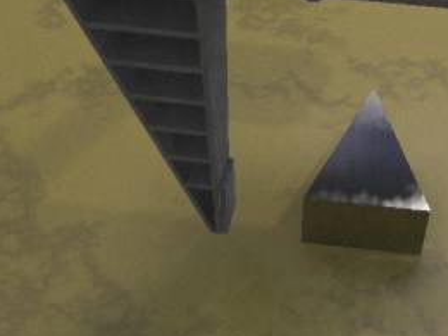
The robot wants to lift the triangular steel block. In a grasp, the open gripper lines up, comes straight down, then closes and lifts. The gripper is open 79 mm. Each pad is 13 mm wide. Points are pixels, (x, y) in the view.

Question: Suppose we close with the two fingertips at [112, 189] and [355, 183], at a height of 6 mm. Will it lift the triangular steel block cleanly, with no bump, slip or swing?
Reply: No
